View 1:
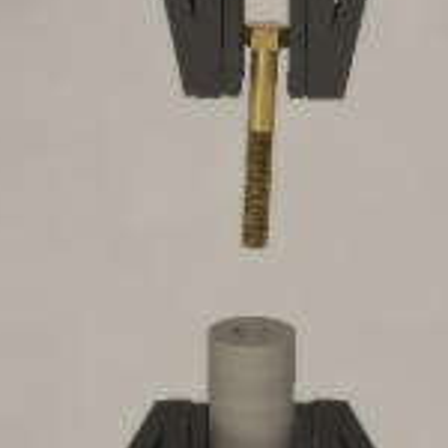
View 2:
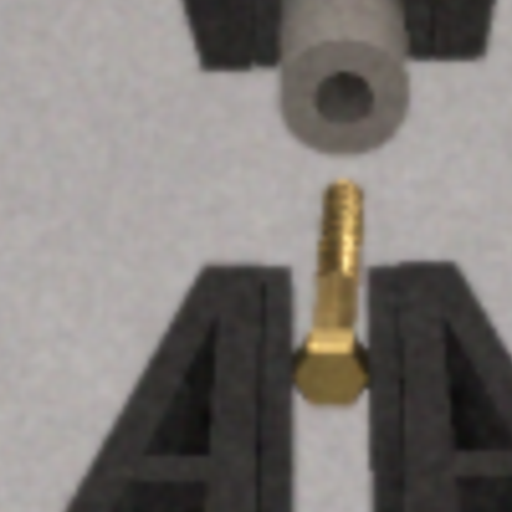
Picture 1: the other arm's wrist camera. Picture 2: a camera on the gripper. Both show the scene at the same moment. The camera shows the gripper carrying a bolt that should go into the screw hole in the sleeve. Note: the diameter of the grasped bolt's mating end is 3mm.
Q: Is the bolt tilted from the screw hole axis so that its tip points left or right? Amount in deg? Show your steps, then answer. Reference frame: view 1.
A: Tip at (254, 245)
20 mm back along its center line: (264, 61)
If it were straight, that would be at (255, 60)
The difference has a component of 8.8 px right
At about 9.68 px/mm, that's 8.8 / 9.68 = 0.9 mm
Its rear end leans asin(0.9 / 20) = 3° that way, so its tip points left
Answer: Left, 3 degrees
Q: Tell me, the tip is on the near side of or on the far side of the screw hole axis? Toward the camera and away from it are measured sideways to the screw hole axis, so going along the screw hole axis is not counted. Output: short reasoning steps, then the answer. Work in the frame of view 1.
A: View 1: tip at (254, 245), screw hole at (251, 331)
View 2: tip at (343, 197), screw hole at (343, 98)
Let g be the gap along the axis, d the offset away from view 1's camera, and s the offset to the right in view 1
s ≈ 0.2 mm
In view 1 it looks 9.2 mm out along the axis: 0.94 g + 0.35 d = 9.2
In view 2 it looks 6.8 mm out along the axis: 0.45 g + 0.89 d + 0.02 s = 6.8
Solving: g = 8.6 mm, d = 3.3 mm
Answer: Far side
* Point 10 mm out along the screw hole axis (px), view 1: (252, 242)
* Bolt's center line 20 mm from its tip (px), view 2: (332, 347)
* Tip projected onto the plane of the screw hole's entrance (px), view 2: (342, 140)
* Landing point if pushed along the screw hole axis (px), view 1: (253, 320)
